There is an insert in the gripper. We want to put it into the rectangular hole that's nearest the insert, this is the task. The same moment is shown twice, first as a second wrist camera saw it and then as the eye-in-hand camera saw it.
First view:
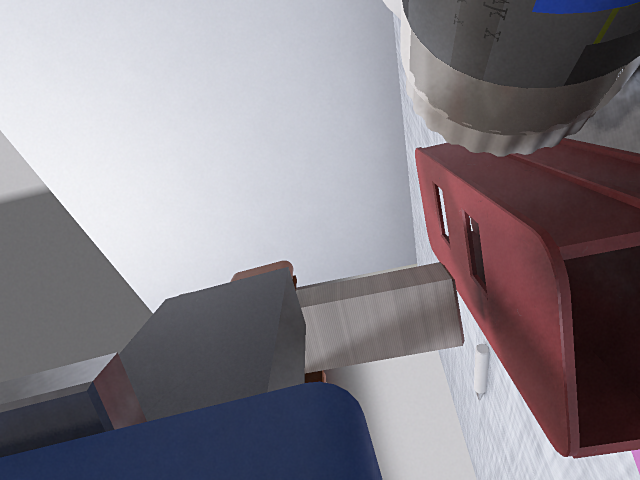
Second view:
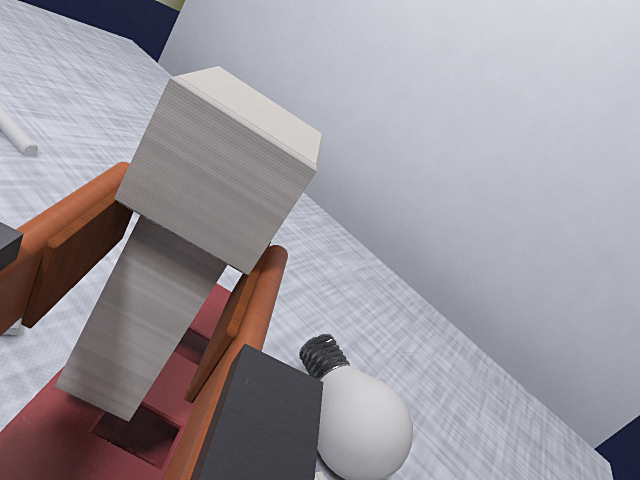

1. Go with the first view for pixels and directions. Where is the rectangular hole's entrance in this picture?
(474, 252)
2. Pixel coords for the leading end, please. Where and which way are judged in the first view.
(454, 301)
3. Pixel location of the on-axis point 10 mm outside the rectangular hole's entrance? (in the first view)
(444, 258)
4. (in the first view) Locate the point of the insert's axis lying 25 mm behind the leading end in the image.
(384, 314)
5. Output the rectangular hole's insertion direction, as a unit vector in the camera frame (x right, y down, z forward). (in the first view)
[0.97, -0.20, -0.12]
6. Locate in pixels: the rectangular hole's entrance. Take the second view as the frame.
(139, 427)
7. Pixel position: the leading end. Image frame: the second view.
(104, 386)
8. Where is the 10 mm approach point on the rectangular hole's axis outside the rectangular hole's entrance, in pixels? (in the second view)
(151, 410)
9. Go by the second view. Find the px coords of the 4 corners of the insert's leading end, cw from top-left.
(85, 355), (144, 385), (125, 419), (59, 387)
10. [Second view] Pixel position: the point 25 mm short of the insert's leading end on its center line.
(133, 335)
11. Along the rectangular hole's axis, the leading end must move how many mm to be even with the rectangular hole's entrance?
9 mm
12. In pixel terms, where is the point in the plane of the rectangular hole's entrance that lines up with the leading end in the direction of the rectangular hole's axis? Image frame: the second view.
(95, 402)
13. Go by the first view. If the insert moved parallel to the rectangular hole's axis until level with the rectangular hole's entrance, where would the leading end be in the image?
(479, 297)
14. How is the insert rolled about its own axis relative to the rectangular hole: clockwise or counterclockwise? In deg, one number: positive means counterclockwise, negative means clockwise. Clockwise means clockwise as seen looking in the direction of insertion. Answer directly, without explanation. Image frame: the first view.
4
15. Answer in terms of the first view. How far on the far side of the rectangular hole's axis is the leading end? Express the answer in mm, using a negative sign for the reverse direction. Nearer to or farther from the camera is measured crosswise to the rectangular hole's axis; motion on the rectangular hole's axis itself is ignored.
8
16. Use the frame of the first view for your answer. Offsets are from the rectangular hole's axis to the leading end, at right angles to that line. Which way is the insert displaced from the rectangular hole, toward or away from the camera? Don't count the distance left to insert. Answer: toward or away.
away
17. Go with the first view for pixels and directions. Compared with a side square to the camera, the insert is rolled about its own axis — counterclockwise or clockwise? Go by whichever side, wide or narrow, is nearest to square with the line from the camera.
Clockwise
